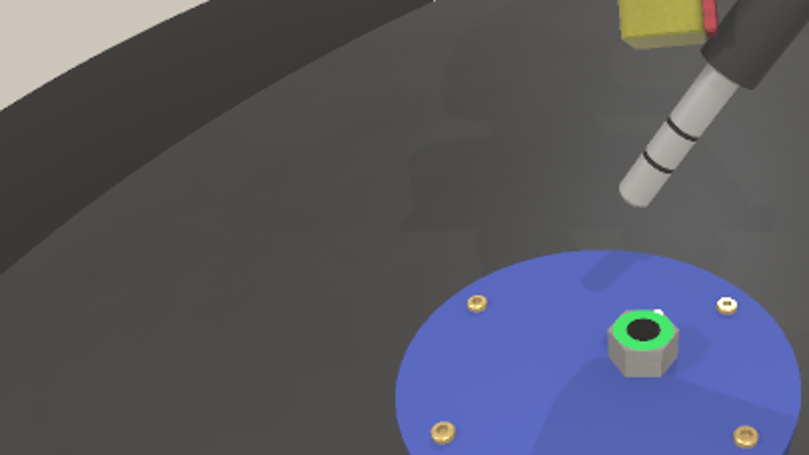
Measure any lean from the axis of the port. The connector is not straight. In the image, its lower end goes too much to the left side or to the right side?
left
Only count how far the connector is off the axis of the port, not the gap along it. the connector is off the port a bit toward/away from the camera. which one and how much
away, 2.1 mm
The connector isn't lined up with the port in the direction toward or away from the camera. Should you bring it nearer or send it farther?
Nearer
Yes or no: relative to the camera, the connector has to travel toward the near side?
Yes
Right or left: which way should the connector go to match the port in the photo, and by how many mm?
Right, 2.8 mm
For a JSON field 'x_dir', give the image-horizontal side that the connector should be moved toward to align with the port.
right
